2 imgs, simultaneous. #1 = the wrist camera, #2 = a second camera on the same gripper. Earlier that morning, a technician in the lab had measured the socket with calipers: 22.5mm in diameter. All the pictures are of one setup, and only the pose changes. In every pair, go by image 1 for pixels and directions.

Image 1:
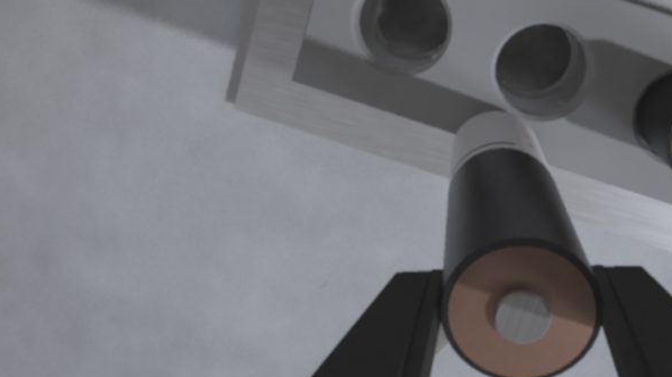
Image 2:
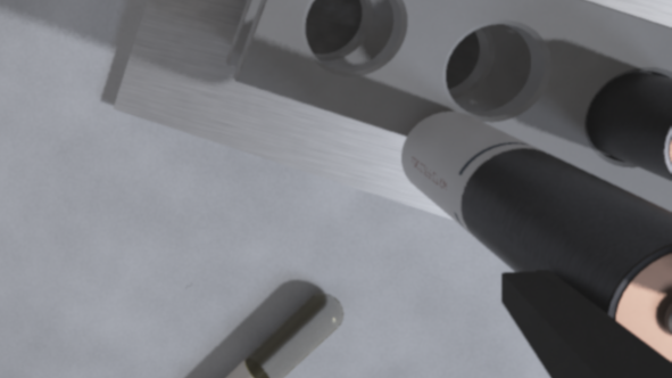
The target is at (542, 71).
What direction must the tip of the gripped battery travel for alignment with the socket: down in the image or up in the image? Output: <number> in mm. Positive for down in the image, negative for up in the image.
-19.4
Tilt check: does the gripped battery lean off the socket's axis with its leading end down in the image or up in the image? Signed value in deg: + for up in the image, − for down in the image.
0
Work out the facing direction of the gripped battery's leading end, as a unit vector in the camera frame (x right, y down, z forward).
[0.05, -0.22, 0.97]

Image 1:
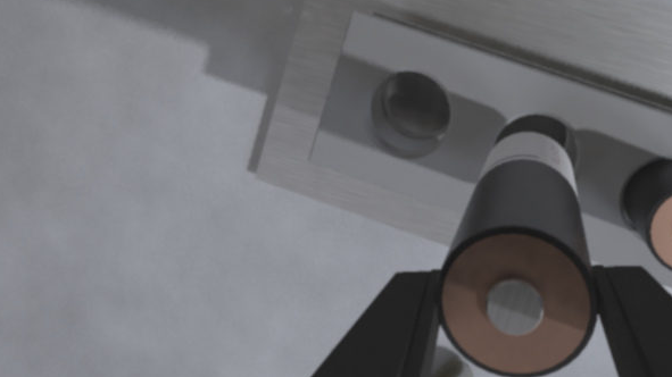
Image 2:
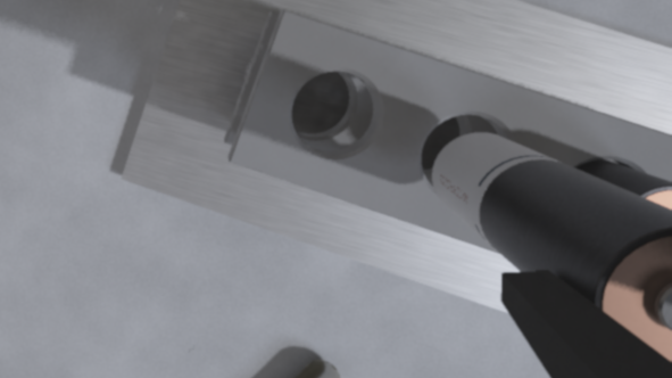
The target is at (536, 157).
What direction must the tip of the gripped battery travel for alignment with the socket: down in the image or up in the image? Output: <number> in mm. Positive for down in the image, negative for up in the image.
-1.6
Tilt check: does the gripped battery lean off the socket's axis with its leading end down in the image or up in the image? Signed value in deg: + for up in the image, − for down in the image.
0
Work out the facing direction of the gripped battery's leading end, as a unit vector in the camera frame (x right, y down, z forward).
[0.18, -0.13, 0.97]

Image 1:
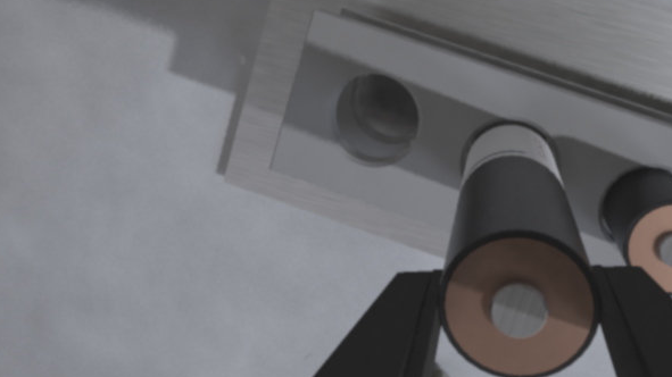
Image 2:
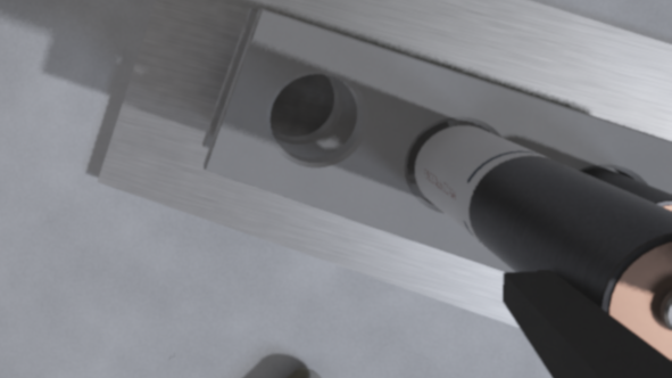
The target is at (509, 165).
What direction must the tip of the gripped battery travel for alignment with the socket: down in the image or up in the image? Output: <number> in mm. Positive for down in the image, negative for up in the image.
0.0
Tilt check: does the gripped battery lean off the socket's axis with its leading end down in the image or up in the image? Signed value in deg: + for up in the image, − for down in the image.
0
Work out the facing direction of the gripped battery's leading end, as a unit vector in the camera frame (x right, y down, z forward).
[0.11, -0.16, 0.98]

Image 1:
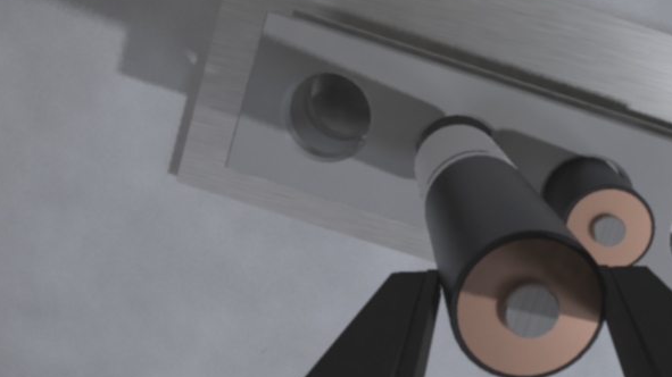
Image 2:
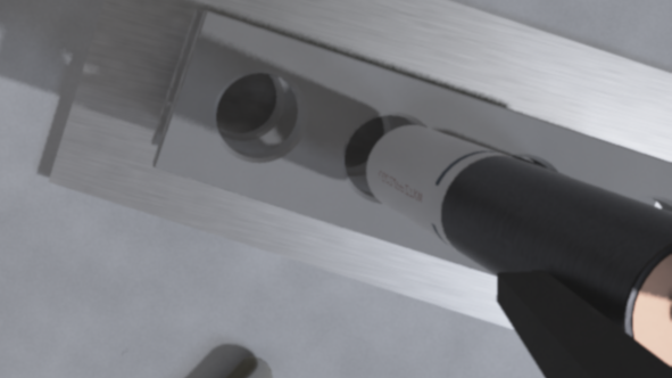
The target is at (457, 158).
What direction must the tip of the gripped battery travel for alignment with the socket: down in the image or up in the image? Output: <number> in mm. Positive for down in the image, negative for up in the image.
0.5
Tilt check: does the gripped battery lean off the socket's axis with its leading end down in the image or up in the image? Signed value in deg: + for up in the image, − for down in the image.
0
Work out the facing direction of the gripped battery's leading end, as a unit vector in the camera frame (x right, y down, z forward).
[-0.09, -0.17, 0.98]
